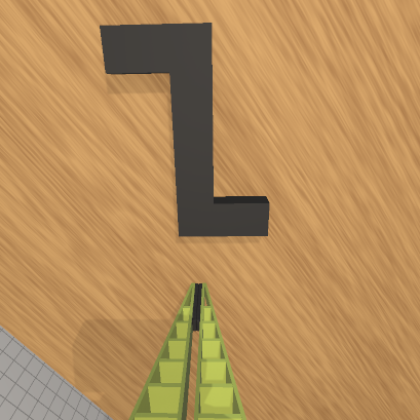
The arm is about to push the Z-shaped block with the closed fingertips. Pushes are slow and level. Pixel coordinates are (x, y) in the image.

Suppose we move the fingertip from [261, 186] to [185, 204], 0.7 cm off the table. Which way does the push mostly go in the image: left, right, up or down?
left

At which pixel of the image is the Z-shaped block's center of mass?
[193, 140]

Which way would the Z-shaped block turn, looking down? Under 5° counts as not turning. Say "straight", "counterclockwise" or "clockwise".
clockwise
